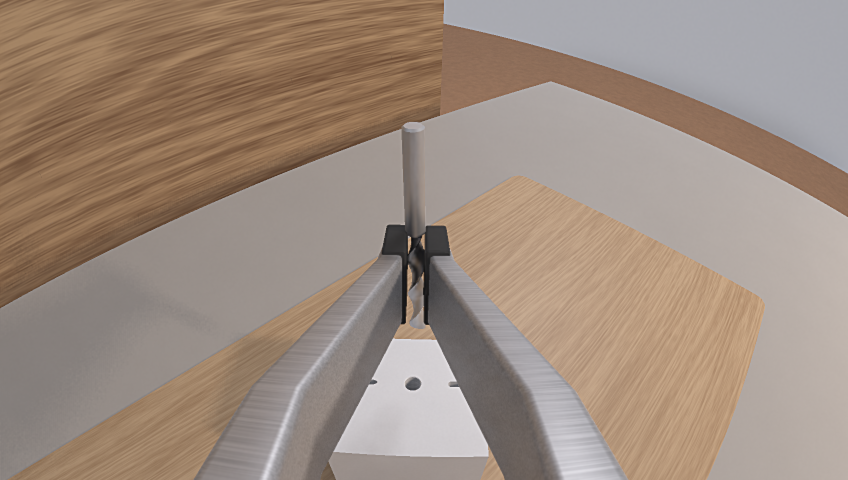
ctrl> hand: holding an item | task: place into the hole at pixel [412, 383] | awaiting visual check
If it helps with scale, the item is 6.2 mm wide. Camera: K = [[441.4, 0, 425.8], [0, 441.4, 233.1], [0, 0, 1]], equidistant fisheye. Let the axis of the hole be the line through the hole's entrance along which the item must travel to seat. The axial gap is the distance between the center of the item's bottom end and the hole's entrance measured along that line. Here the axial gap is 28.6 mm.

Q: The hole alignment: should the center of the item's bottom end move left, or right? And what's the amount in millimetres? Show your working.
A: Bottom at (417, 325), hole at (412, 383)
Gap along the axis ≈ 28.6 mm
Pushed straight in, it lands at (417, 369)
Its miss has a component of 4.4 px right
Scale that way ≈ 2.41 px/mm
Offset = 4.4 / 2.41 = 1.8 mm
=> left, 1.8 mm
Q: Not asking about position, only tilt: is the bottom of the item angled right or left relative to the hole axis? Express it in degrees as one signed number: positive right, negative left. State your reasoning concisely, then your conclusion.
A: Bottom at (417, 325)
50 mm back along its center line: (414, 215)
If it were straight, that would be at (418, 215)
The difference has a component of 4.0 px left
At about 3.35 px/mm, that's 4.0 / 3.35 = 1.2 mm
Its back end leans asin(1.2 / 50) = 1° that way, so its bottom points right
=> 1
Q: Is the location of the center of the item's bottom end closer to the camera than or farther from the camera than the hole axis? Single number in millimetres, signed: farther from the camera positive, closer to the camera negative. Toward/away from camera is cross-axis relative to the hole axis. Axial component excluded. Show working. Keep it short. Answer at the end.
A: Bottom at (417, 325), hole at (412, 383)
Gap along the axis ≈ 28.6 mm
Pushed straight in, it lands at (417, 369)
Its miss has a component of 13.9 px farther from the camera
Scale that way ≈ 1.96 px/mm
Offset = 13.9 / 1.96 = 7.1 mm
=> 7.1
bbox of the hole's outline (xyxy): [404, 376, 420, 390]
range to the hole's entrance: 18.4 cm
